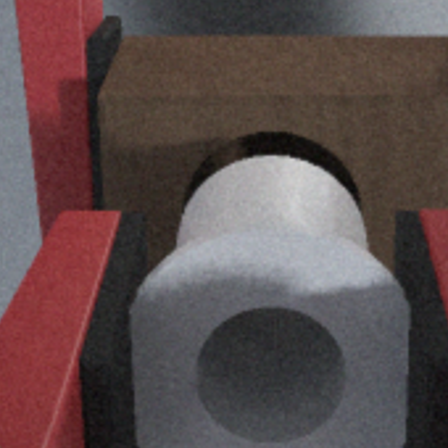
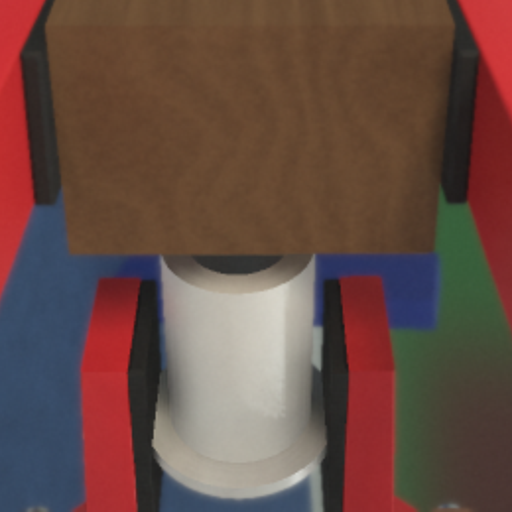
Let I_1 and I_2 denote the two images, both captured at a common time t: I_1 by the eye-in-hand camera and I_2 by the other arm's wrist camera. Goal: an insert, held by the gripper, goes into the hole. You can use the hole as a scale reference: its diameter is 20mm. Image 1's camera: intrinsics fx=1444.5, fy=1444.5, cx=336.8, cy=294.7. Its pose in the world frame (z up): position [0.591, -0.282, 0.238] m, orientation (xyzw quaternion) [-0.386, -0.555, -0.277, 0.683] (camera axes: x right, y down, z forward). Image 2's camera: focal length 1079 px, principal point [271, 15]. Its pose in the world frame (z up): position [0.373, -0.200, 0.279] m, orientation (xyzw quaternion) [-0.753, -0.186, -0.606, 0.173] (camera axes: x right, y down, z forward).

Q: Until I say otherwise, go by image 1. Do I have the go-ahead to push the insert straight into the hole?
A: Yes. It's lined up and straight, so push it straight in.
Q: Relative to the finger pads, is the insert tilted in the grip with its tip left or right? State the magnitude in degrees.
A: 0°
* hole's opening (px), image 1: [272, 218]
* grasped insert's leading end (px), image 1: [272, 245]
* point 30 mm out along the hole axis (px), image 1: [271, 330]
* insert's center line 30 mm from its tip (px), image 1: [271, 370]
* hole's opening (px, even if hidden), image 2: [237, 186]
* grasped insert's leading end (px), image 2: [237, 241]
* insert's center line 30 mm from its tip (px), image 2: [240, 411]
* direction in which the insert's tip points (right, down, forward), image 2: [0.00, -0.89, -0.45]
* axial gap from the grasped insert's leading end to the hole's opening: 8.4 mm
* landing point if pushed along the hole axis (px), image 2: [237, 186]
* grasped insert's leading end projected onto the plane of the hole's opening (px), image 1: [272, 218]
